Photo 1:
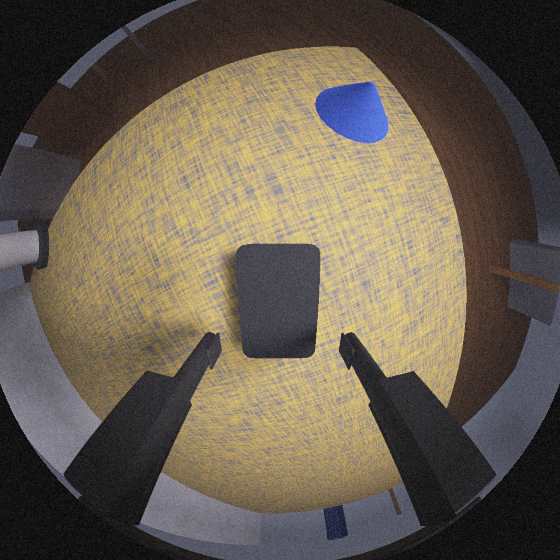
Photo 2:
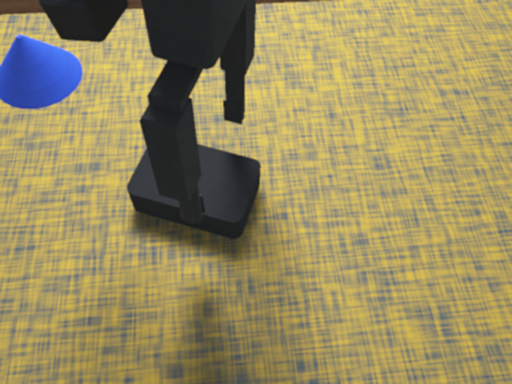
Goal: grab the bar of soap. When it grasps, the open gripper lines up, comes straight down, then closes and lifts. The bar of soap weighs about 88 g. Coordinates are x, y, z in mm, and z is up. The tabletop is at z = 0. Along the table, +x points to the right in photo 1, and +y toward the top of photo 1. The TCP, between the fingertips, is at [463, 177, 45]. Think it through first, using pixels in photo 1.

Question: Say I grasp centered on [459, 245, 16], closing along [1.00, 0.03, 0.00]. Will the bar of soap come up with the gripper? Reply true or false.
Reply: Open fingertips: [220, 231] and [327, 227]
Their height above the table: 16 mm
Way in: clear.
Between the pads: nothing. They close 3 mm to the side of it.
Answer: false
